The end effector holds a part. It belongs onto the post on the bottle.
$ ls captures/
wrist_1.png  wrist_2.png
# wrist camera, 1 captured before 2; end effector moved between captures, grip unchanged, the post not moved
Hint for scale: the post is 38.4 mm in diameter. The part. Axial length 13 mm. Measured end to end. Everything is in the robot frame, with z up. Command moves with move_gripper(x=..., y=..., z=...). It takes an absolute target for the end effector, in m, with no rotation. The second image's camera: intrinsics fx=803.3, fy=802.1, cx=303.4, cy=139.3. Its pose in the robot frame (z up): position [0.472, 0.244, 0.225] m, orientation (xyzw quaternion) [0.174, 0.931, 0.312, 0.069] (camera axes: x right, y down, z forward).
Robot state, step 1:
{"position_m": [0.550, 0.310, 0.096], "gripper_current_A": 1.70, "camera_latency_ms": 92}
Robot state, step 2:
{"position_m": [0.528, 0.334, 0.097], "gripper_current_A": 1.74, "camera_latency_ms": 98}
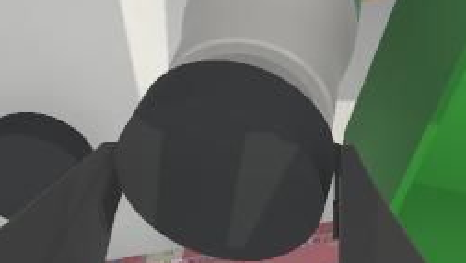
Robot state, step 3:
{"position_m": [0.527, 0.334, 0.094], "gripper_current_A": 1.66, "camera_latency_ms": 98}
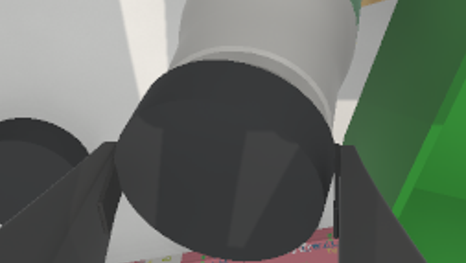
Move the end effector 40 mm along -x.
move_gripper(x=0.487, y=0.334, z=0.094)

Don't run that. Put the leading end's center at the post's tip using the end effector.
move_gripper(x=0.526, y=0.334, z=0.087)

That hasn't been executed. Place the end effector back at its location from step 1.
move_gripper(x=0.550, y=0.310, z=0.096)
